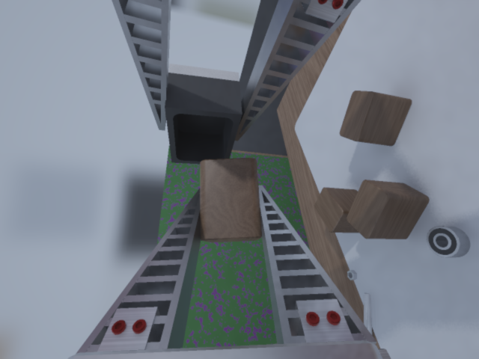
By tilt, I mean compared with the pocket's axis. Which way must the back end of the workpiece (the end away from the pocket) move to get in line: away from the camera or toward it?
Toward it

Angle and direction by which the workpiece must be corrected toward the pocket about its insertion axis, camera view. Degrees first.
13° clockwise

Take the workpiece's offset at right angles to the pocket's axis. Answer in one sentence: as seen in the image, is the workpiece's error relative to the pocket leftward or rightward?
Its error is rightward.

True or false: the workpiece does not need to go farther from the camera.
True
